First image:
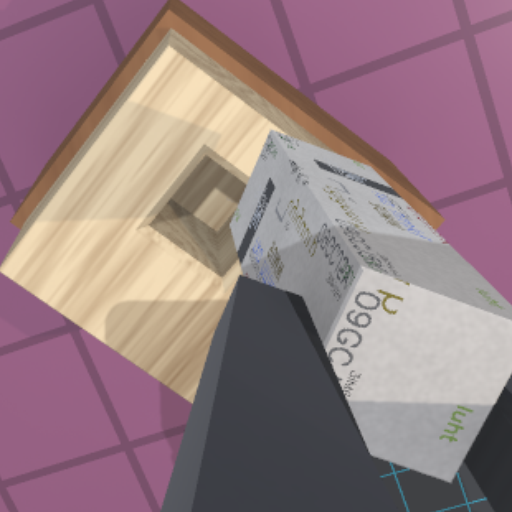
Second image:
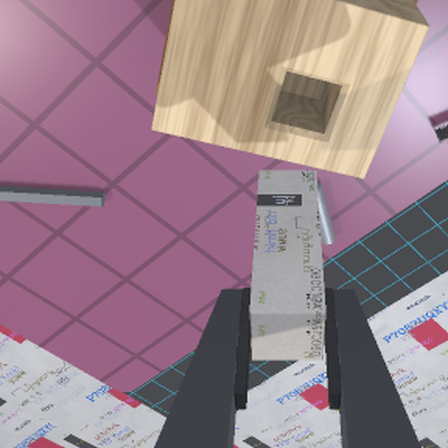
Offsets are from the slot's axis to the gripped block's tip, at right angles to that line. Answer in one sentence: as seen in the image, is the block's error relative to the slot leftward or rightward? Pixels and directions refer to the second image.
Its error is leftward.
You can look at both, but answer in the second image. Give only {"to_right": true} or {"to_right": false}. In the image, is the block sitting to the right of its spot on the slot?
{"to_right": false}
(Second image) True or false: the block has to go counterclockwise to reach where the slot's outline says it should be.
False.
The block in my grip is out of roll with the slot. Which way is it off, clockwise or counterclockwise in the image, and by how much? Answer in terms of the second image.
Counterclockwise, by 16°.
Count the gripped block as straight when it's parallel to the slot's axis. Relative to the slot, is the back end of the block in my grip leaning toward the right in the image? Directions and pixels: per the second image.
No
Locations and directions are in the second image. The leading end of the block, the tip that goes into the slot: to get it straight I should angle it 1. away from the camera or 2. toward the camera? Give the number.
1
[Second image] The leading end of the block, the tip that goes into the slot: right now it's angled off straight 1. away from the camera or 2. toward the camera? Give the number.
2
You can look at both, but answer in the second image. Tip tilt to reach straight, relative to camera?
2° away from the camera.
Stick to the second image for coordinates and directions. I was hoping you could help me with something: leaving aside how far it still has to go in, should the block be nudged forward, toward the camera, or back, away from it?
forward
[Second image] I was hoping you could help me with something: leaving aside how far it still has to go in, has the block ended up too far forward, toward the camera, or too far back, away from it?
back
